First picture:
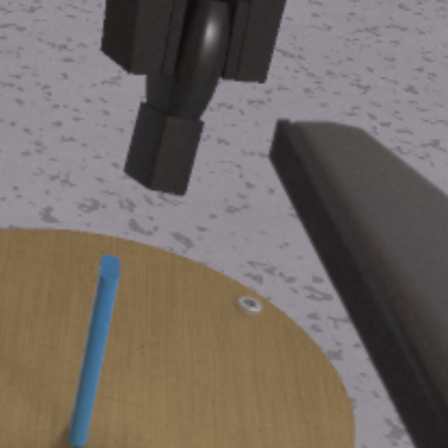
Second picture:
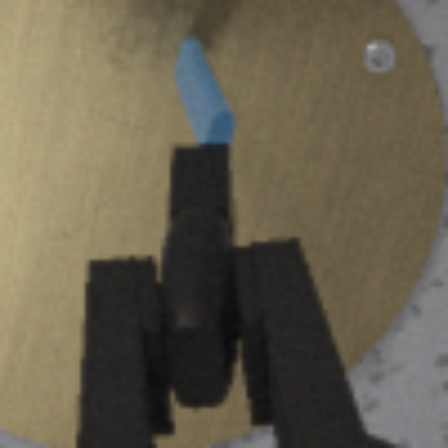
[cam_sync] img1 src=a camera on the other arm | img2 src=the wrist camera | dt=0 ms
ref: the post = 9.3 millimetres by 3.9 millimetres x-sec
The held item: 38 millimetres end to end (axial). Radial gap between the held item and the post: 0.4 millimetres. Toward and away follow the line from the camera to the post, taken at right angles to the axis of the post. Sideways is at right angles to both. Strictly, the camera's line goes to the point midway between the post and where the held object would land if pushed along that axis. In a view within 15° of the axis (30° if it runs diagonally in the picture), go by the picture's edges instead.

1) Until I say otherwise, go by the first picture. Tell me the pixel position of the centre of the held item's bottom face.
(153, 184)
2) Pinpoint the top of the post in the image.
(110, 267)
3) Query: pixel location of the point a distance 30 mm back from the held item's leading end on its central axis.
(191, 35)
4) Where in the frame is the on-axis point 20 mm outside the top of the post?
(126, 182)
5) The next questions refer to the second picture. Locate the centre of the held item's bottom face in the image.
(204, 181)
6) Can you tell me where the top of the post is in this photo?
(219, 139)
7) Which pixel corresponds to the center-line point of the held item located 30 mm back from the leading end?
(198, 325)
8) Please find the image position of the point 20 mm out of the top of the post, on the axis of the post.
(238, 184)
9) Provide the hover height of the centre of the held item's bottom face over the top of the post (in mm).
20.5 mm
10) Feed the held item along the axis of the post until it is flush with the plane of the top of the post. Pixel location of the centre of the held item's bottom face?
(187, 134)
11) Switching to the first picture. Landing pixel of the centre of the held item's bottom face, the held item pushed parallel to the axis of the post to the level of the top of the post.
(135, 271)
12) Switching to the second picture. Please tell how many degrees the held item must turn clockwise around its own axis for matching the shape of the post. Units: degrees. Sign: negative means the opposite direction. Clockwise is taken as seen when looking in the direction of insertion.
+18
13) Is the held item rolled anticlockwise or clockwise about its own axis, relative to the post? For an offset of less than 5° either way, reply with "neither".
Anticlockwise
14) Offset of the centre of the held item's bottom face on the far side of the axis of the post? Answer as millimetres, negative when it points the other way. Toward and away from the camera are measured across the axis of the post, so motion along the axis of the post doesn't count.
-2.6
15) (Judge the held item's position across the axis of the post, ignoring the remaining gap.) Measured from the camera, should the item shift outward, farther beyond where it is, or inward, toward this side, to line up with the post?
Outward
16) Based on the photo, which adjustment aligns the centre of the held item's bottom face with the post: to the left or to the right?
Right
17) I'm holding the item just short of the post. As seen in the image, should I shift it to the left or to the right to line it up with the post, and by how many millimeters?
To the right, 4.3 mm
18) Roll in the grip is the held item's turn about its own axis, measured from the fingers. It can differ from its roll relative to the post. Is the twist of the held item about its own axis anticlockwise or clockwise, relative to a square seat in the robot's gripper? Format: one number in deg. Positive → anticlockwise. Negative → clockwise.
0
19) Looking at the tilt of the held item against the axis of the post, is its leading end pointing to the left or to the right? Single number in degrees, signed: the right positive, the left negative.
+13
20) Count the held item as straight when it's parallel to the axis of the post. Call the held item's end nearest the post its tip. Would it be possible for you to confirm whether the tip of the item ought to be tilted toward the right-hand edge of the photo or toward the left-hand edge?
It ought to be tilted toward the left-hand edge.
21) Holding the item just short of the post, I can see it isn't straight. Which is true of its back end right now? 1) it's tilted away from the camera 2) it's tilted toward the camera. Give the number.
1
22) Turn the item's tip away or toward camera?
away
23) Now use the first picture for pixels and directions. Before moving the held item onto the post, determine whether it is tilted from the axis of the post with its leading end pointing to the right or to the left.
Left
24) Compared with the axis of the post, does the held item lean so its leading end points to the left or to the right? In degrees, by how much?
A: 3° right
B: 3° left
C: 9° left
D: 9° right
B
